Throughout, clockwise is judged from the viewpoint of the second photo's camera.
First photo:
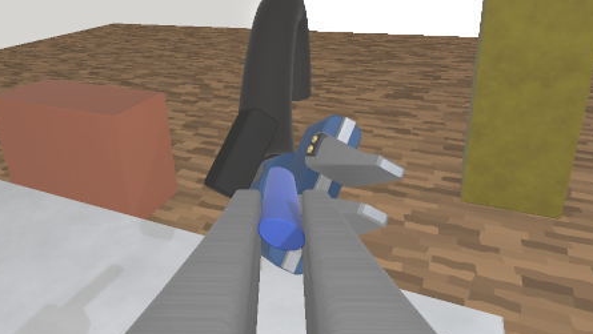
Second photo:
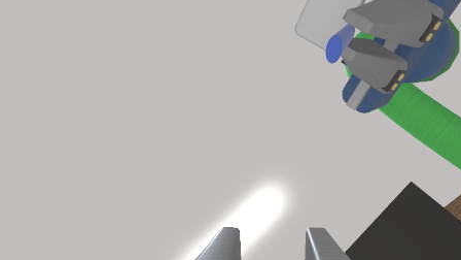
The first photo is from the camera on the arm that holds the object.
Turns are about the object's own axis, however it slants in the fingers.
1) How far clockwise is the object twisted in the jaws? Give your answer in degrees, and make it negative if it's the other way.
-20.4
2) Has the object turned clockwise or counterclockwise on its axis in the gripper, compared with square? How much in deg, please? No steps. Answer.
counterclockwise, 20.4°
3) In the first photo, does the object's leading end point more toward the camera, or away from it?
away
